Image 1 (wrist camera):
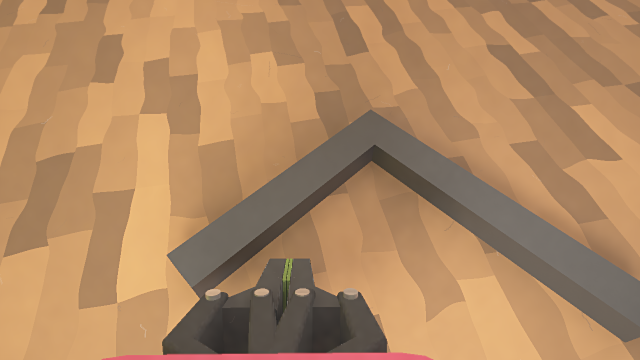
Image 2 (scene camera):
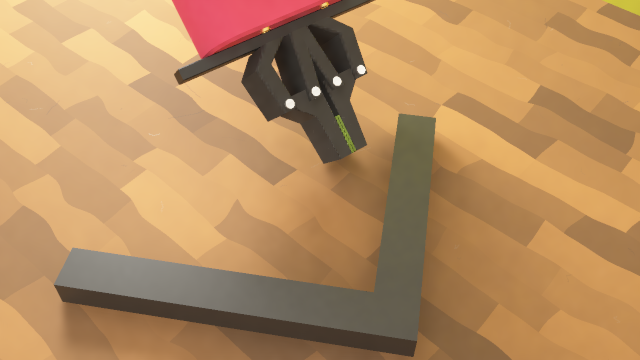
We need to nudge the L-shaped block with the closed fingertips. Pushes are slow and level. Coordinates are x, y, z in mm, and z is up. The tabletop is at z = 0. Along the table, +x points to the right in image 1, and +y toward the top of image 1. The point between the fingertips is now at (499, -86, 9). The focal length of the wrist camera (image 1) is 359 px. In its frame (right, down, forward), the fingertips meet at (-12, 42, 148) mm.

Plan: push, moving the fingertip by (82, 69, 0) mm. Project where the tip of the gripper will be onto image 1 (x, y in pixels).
(451, 158)

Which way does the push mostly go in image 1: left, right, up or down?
right

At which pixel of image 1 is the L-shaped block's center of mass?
(394, 203)

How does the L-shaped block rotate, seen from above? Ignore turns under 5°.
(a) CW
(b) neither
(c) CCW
b

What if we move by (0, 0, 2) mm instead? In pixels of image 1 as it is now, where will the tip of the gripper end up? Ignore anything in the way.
(289, 280)

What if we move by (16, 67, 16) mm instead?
(328, 137)

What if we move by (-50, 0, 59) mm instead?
(100, 200)
